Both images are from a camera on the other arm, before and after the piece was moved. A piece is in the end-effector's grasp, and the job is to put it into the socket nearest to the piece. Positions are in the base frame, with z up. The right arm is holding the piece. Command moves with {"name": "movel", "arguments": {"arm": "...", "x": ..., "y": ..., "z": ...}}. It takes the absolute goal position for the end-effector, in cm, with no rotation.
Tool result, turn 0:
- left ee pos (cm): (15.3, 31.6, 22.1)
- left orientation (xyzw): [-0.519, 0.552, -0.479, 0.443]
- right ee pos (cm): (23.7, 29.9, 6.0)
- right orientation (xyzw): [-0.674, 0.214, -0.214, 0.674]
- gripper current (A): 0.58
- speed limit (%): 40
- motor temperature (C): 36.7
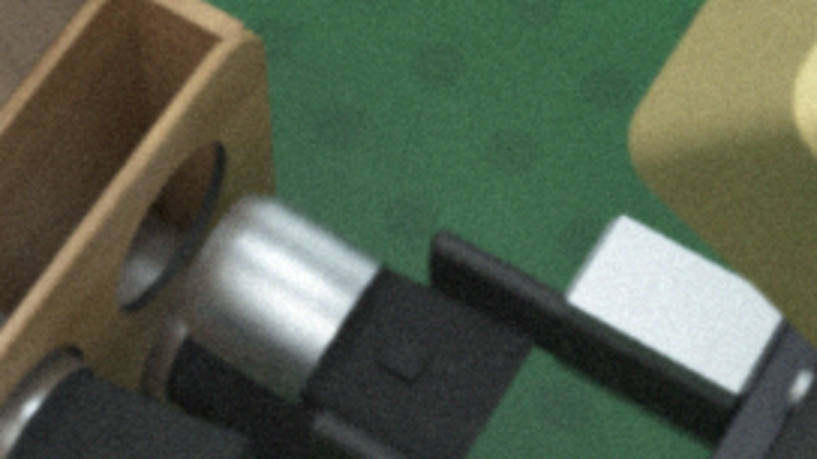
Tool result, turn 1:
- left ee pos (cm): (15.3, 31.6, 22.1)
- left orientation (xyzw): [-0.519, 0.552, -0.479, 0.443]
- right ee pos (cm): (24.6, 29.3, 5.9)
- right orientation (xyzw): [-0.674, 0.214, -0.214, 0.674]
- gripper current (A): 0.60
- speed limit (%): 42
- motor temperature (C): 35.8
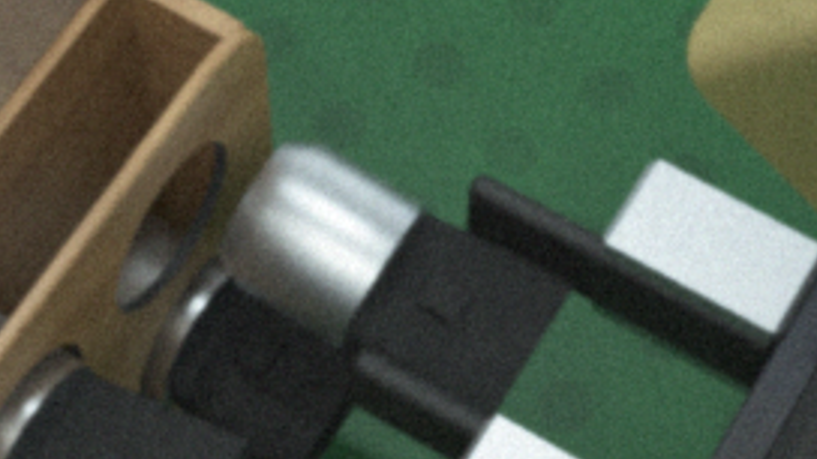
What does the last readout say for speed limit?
42%

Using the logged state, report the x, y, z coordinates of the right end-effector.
(24.6, 29.3, 5.9)

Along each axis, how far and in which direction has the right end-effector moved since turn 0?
(0.9, -0.6, -0.1)
